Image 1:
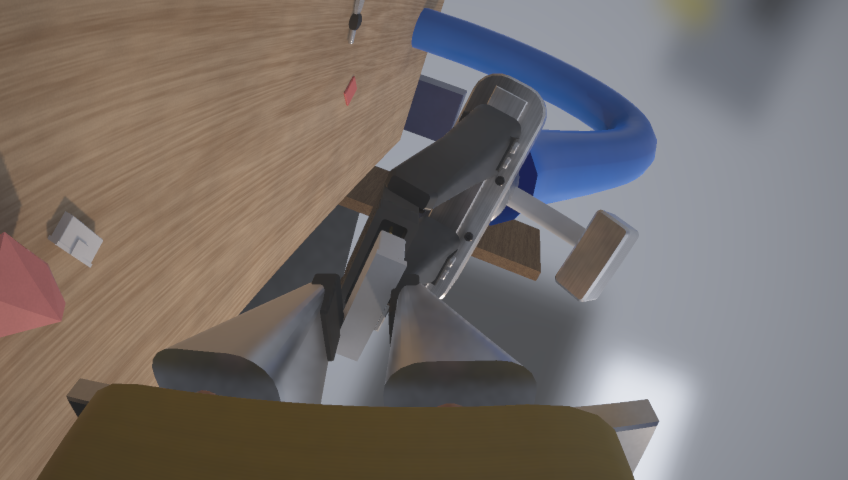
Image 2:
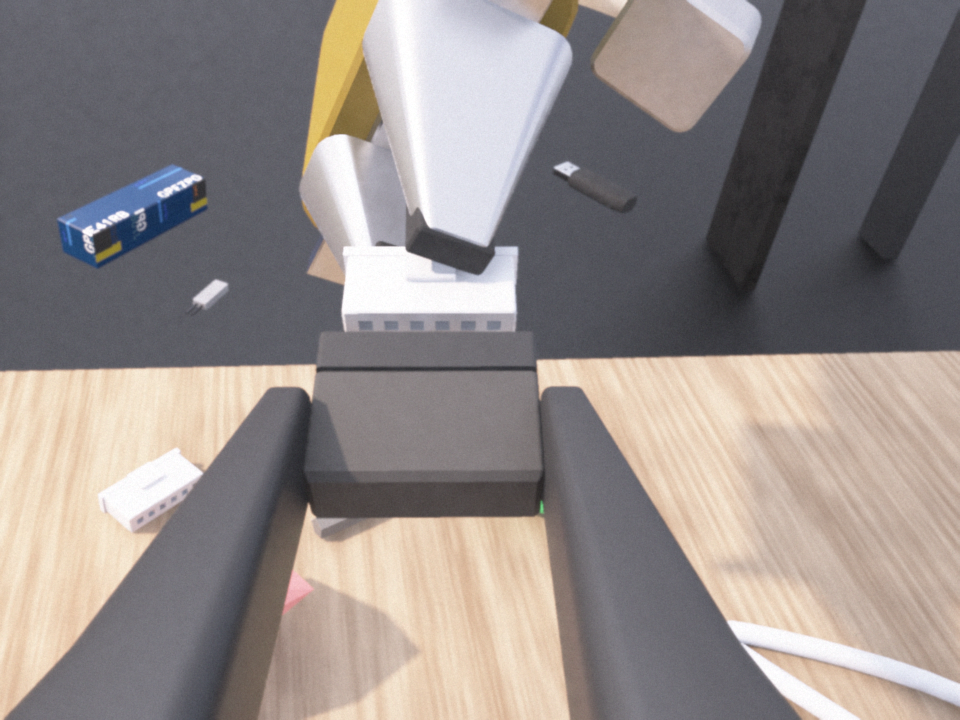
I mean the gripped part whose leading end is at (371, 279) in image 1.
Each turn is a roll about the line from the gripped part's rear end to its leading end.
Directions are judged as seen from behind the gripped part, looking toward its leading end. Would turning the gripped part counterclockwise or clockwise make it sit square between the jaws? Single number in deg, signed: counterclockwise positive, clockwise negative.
26

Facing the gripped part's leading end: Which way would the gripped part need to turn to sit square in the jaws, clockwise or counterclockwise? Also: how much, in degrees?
Clockwise, 26°

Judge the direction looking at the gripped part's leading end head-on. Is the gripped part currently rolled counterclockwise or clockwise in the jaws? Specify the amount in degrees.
Counterclockwise, 26°

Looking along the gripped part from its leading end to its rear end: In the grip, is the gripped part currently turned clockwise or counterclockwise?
Counterclockwise
